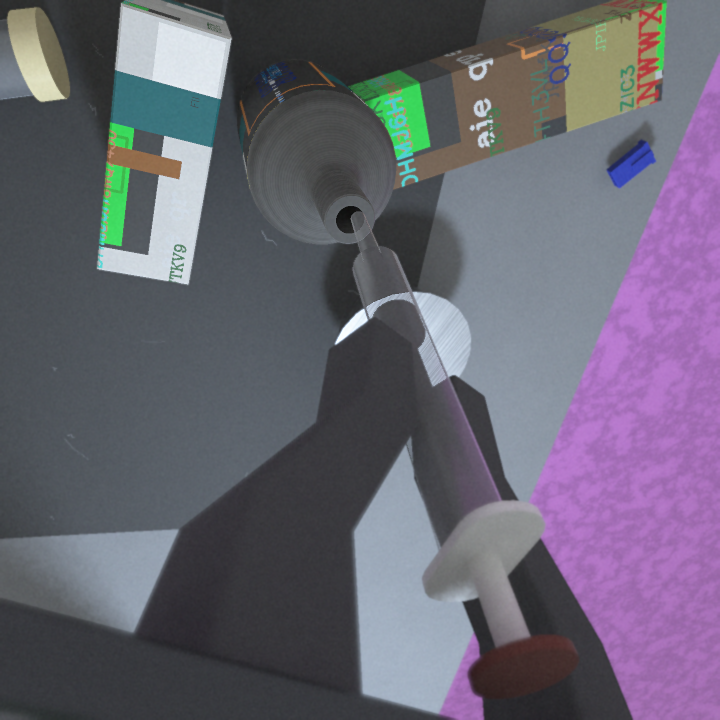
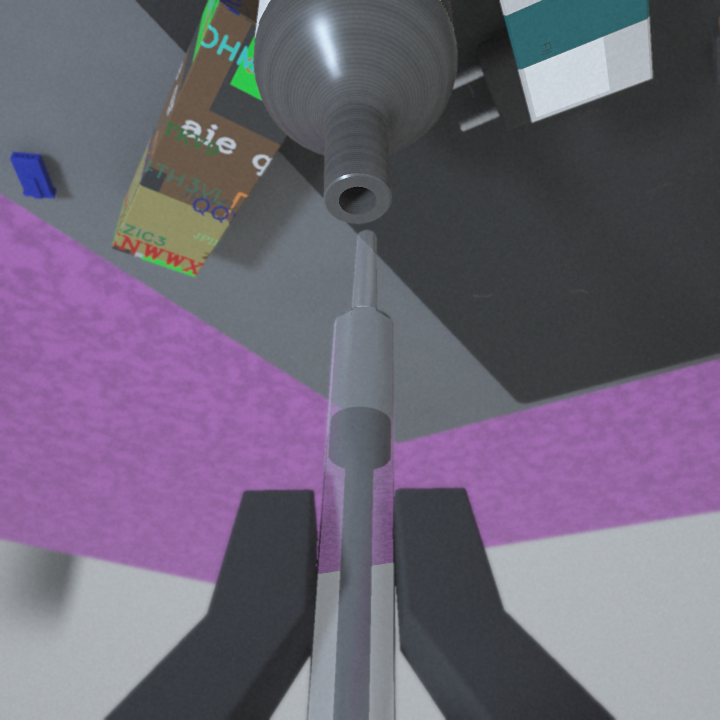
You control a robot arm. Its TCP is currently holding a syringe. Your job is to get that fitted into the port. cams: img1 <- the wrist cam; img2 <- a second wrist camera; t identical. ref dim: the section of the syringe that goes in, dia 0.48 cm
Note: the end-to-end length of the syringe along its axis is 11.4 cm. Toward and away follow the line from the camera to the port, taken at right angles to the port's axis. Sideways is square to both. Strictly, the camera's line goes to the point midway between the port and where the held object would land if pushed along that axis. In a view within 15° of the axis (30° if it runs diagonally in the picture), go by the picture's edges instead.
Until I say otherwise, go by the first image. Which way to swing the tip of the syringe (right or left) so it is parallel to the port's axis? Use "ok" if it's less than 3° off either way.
left
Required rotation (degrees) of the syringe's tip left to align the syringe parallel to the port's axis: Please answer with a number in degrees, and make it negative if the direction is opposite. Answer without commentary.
5
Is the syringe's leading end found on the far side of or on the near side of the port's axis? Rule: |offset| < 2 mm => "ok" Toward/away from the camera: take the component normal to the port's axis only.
near side
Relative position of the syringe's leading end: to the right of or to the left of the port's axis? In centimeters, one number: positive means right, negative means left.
0.20
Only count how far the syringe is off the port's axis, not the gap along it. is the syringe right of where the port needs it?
yes
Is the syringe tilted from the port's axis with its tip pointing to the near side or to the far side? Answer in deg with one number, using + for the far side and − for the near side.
-4
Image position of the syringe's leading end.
(358, 218)
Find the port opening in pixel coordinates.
(350, 219)
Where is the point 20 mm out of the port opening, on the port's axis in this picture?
(366, 249)
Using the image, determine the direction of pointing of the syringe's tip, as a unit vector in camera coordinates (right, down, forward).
[-0.17, -0.64, 0.75]
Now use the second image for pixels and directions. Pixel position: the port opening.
(357, 201)
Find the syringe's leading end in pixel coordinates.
(366, 237)
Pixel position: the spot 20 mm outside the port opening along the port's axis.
(358, 277)
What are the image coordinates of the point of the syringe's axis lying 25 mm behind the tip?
(363, 331)
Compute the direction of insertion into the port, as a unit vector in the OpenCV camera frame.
[-0.01, -0.86, 0.51]
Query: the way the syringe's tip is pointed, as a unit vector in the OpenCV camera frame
[0.03, -0.80, 0.60]
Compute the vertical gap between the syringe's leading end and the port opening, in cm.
0.75 cm
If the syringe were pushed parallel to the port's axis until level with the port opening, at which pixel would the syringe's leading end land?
(366, 210)
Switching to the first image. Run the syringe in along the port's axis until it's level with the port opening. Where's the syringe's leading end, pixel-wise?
(352, 208)
